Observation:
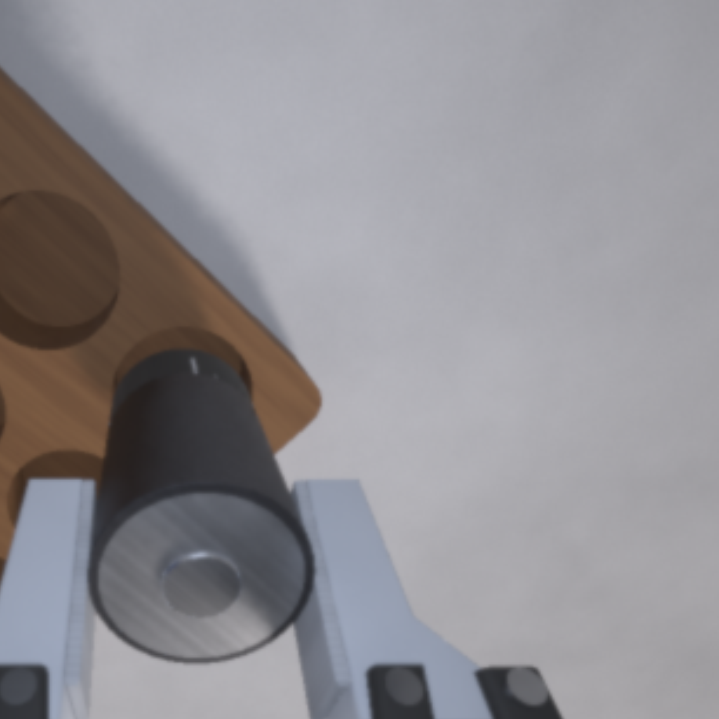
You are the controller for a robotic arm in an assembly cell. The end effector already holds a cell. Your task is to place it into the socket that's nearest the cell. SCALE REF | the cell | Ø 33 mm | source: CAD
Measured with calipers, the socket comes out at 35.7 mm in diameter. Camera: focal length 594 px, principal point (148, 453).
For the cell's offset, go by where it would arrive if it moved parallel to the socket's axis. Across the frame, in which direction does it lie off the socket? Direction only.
left

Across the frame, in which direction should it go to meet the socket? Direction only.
right

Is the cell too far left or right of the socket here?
left
